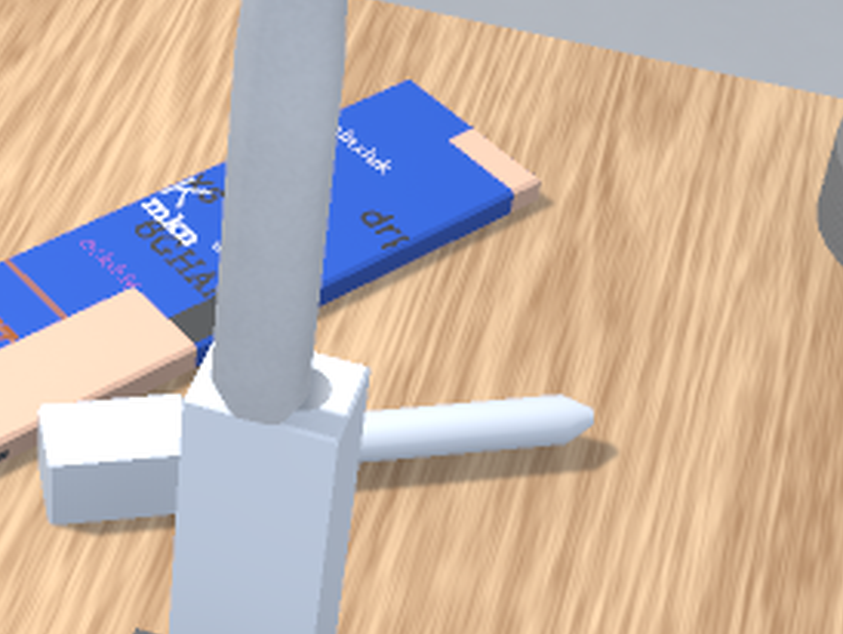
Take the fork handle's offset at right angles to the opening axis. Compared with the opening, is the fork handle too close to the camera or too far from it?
Too close

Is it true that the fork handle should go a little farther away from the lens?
Yes

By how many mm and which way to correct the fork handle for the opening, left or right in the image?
1.7 mm right

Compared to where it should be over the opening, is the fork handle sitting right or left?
left

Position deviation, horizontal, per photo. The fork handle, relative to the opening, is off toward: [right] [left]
Left

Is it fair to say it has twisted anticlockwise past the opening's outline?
Yes

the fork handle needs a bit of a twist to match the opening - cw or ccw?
cw
